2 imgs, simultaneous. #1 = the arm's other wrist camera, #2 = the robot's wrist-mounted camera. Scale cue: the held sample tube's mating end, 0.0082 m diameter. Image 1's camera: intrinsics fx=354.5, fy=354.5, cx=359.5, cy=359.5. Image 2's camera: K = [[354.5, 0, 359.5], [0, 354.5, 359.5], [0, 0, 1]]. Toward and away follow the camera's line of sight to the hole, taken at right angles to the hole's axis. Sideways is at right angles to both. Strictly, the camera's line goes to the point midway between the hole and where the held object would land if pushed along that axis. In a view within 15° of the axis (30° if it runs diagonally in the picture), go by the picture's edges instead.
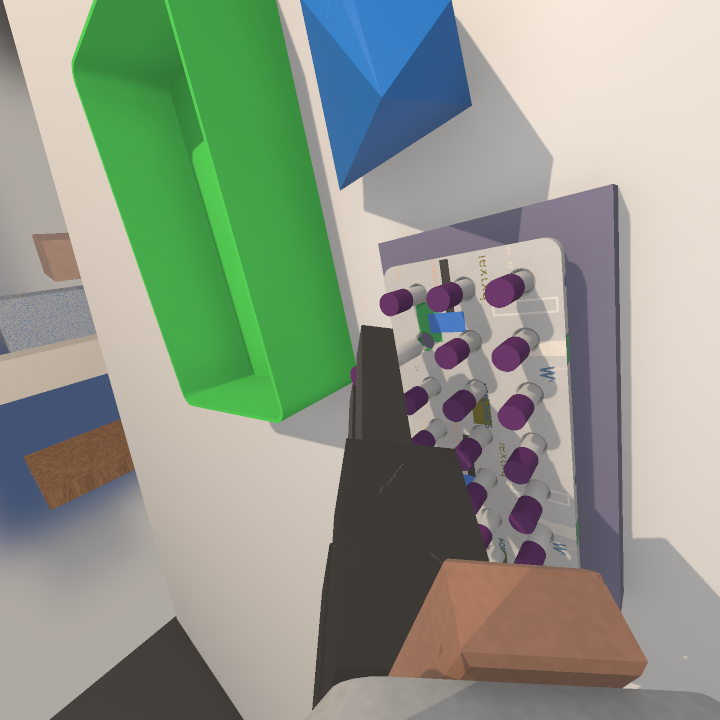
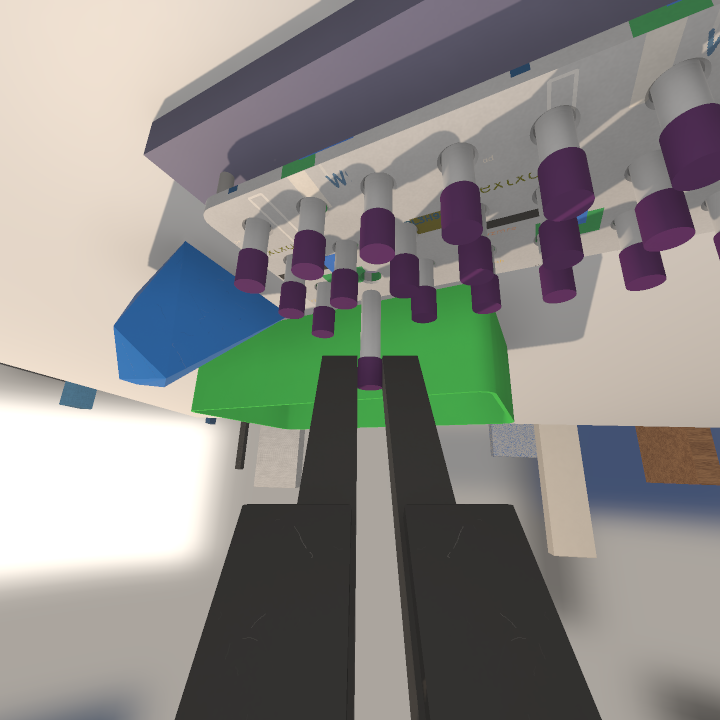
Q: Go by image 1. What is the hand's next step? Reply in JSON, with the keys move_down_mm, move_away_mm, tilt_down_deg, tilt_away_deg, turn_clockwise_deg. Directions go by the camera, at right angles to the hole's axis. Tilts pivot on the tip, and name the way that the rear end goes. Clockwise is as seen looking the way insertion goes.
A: {"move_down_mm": 0.1, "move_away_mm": -0.3, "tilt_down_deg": 0, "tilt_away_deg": 0, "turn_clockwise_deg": 0}

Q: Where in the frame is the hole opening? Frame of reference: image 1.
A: (424, 342)

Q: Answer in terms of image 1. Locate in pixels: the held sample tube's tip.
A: (415, 347)

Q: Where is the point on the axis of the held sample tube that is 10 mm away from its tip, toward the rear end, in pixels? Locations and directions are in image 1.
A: (403, 353)

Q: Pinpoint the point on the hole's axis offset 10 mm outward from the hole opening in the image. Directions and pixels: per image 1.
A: (413, 348)

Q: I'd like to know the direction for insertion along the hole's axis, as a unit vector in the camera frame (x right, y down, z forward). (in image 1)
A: [0.63, -0.31, 0.71]

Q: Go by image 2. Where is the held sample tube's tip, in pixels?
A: (371, 293)

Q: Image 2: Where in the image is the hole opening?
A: (371, 277)

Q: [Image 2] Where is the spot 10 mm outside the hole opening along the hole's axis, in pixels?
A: (370, 298)

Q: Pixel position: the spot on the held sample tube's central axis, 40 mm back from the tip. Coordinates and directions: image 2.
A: (369, 385)

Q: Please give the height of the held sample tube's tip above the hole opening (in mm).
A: 8 mm

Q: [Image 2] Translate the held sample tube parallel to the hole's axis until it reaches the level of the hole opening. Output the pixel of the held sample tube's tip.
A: (371, 277)

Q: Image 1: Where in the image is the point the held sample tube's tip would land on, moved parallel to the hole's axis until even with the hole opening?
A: (424, 342)
